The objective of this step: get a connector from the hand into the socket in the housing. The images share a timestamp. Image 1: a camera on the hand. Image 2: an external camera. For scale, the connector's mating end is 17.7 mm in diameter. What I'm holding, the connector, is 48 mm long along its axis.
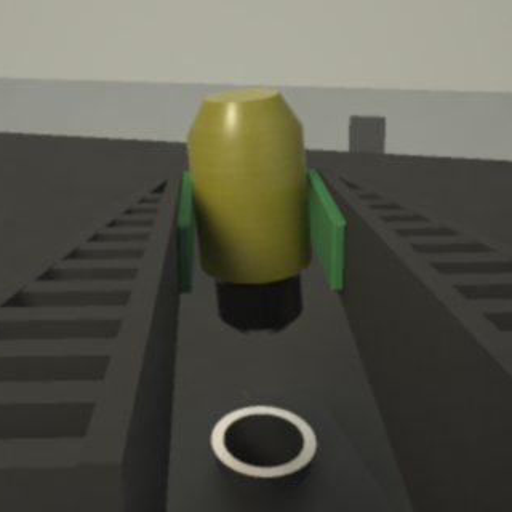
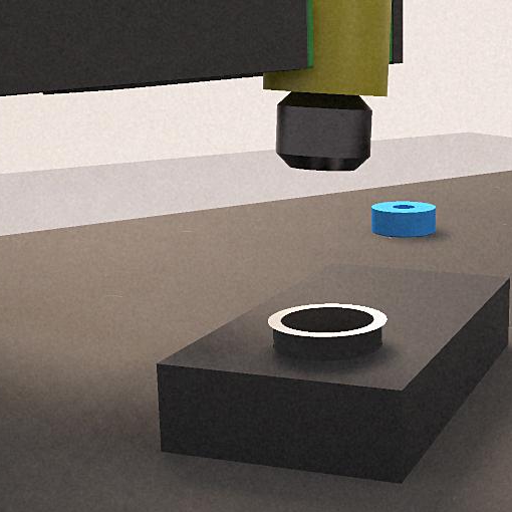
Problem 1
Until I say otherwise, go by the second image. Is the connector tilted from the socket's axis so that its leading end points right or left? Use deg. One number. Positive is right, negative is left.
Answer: -3
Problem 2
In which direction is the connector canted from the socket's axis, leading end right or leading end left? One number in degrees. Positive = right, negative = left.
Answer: -3
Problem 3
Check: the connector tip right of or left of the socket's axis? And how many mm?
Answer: 1 mm left
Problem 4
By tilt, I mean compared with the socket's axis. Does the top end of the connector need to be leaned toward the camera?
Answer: Yes
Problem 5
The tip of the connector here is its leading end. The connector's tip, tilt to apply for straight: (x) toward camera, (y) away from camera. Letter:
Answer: y
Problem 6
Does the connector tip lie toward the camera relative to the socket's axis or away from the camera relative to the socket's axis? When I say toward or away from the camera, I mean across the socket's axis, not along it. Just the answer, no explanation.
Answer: Away
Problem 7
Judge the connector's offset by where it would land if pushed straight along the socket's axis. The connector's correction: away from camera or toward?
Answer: Toward the camera.
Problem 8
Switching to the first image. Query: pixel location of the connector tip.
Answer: [261, 320]
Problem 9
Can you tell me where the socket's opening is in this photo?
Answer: [263, 439]
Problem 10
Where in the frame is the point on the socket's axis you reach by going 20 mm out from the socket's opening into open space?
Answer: [263, 357]
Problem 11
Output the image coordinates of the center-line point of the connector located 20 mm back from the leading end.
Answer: [253, 231]
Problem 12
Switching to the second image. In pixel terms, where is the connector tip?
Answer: [322, 168]
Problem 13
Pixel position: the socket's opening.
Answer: [327, 319]
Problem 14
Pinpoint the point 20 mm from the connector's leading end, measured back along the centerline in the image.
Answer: [326, 60]
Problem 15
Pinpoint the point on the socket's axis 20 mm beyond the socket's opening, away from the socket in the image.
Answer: [326, 218]
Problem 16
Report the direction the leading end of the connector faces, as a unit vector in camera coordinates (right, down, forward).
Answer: [-0.06, 0.98, 0.17]
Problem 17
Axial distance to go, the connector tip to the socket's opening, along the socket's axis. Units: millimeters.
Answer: 29 mm
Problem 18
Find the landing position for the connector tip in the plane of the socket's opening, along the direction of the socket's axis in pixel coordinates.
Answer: [324, 318]
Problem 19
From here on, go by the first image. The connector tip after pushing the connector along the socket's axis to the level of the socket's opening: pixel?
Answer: [261, 442]
